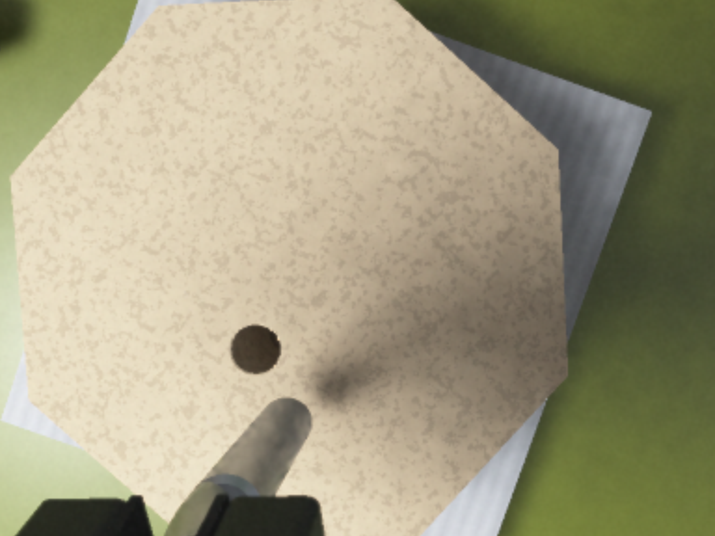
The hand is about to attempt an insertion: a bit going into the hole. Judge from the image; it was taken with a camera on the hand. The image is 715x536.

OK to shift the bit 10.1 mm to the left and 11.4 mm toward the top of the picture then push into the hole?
Not yet. Swing the bit's tail end 6° to the left, pivoting on its leading end. Then make that move, and push it straight in.

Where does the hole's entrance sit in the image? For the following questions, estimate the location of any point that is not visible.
[255, 349]

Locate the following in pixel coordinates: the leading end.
[286, 421]

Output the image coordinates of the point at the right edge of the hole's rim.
[280, 349]

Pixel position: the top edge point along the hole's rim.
[254, 325]

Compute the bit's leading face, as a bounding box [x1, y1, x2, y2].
[265, 401, 307, 441]

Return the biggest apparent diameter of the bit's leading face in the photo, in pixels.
42

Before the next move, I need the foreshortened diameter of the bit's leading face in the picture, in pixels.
40

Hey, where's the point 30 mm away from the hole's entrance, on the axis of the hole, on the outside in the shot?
[192, 382]

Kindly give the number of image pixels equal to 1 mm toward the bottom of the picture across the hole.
4.8

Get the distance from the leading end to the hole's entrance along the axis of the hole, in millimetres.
12.6

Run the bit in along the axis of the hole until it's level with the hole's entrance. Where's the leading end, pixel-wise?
[305, 404]

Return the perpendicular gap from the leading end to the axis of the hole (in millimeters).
15.2
